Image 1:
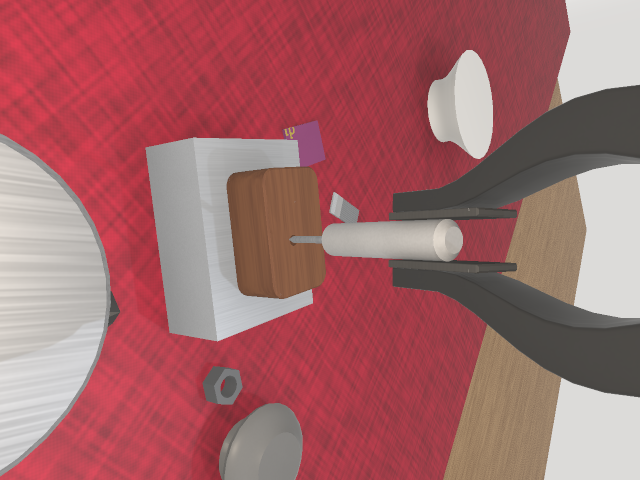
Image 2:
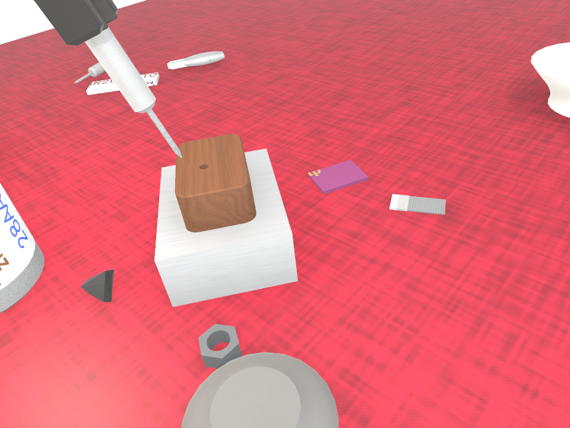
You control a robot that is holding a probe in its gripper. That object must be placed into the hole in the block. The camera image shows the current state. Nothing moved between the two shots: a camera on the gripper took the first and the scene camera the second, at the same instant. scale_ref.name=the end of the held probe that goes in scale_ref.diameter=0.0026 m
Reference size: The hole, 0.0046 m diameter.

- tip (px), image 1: (289, 239)
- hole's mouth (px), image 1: (293, 240)
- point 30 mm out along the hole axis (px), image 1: (354, 239)
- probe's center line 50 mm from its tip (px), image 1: (373, 239)
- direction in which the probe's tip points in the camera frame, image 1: [-0.57, 0.00, 0.82]
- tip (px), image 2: (181, 158)
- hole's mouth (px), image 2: (204, 166)
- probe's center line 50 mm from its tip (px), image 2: (116, 63)
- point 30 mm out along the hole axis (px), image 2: (189, 109)
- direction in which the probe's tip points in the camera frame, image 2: [0.40, 0.71, 0.58]
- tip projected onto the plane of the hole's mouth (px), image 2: (184, 168)
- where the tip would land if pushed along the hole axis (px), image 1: (278, 239)

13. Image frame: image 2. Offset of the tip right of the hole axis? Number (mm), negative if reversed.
-9.0

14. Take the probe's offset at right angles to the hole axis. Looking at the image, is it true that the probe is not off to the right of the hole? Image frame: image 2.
Yes

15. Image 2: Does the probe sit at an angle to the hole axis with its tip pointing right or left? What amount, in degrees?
right, 17 deg

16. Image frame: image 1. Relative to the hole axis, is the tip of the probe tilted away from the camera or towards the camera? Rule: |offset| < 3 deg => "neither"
away

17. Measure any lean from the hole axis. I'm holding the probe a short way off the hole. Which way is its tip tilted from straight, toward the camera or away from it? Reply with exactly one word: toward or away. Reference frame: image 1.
away
